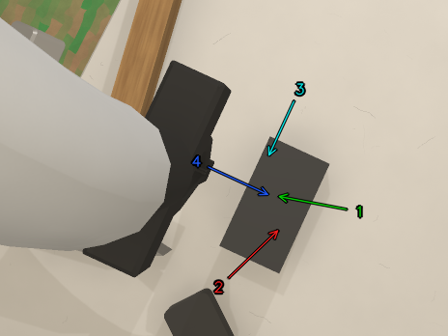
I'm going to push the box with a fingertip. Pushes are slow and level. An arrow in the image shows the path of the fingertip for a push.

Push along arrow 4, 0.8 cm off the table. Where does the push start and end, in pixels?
From (208, 167) to (267, 194)

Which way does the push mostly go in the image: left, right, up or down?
right

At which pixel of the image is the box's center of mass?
(276, 202)

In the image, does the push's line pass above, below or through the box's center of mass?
Through it

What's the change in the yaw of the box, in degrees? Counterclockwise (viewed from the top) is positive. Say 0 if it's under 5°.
0
